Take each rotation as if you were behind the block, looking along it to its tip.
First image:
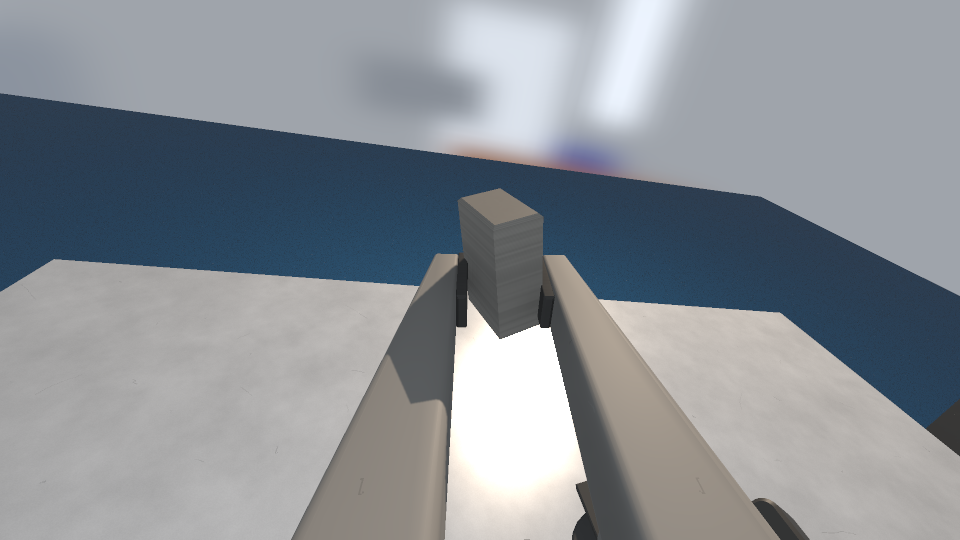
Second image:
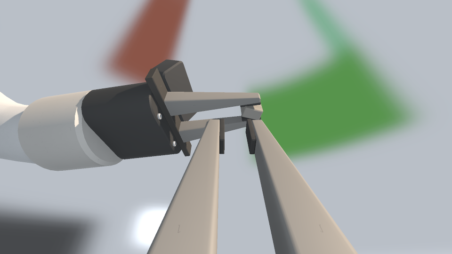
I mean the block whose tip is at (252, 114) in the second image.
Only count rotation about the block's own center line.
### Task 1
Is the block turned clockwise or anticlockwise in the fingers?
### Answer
Anticlockwise
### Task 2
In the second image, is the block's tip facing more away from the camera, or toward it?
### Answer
Toward
